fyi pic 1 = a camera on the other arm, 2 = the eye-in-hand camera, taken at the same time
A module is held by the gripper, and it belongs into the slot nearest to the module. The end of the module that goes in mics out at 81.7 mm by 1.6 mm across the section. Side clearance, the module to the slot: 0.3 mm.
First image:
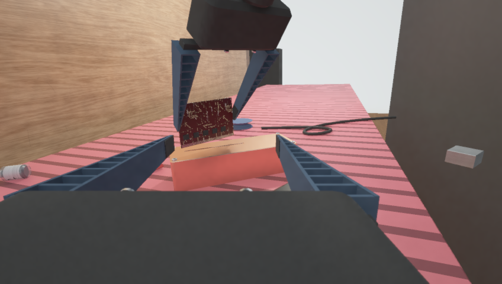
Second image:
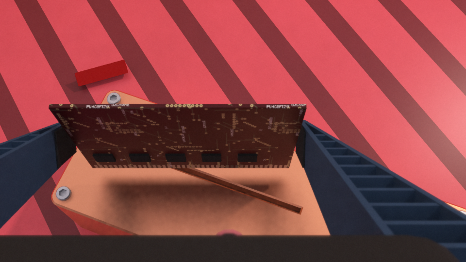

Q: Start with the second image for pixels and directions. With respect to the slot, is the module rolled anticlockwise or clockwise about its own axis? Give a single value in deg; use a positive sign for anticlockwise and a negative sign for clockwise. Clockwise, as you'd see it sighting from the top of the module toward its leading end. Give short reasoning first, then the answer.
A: Across its leading end, its midline runs from (97,166) to (284,166)
Matched to the slot, that would run from (106,136) to (279,198)
So it's rolled about 20° anticlockwise
Answer: 20

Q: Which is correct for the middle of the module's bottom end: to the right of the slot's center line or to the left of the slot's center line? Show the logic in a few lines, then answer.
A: Leading end at (190,166), slot at (209,177)
Gap along the axis ≈ 9.4 mm
Pushed straight in, it lands at (192,174)
Its miss has a component of 16.0 px to the left
Scale that way ≈ 2.31 px/mm
Offset = 16.0 / 2.31 = 6.9 mm
Answer: left

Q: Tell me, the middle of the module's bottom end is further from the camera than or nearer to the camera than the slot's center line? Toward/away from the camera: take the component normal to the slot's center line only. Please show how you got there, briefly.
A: The second image: leading end at (190,166), slot at (209,177)
The first image: leading end at (209,141), slot at (215,147)
Let g be the gap along the axis, d the offset away from the second image's camera, and s the offset to the right in the second image
s ≈ -6.9 mm
In the second image it looks 5.7 mm out along the axis: 0.33 g + 0.94 d + 0.05 s = 5.7
In the first image it looks 8.3 mm out along the axis: 0.95 g + 0.23 d + 0.2 s = 8.3
Solving: g = 9.4 mm, d = 3.1 mm
Answer: further
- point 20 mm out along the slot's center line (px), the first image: (213,133)
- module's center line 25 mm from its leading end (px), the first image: (207,123)
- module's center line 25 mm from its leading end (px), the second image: (185,143)
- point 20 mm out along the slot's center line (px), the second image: (207,161)
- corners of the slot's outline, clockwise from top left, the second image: (127,145), (298,206), (296,211), (124,150)
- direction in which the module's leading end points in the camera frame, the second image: [0.00, 0.41, 0.91]
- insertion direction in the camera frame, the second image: [0.00, 0.41, 0.91]
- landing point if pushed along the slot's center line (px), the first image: (209,147)
